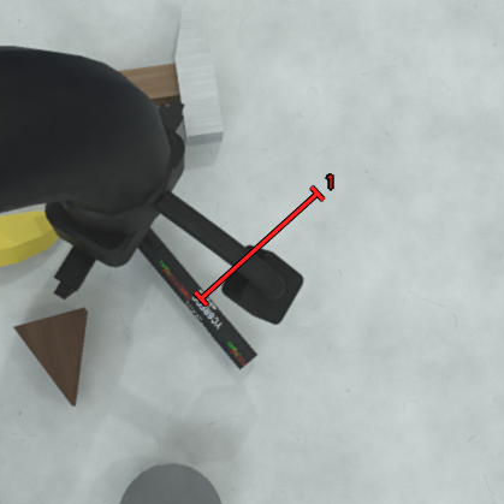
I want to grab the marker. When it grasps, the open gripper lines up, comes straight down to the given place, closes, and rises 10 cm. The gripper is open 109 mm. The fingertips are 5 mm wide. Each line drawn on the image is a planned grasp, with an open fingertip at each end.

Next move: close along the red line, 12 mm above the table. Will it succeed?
No.
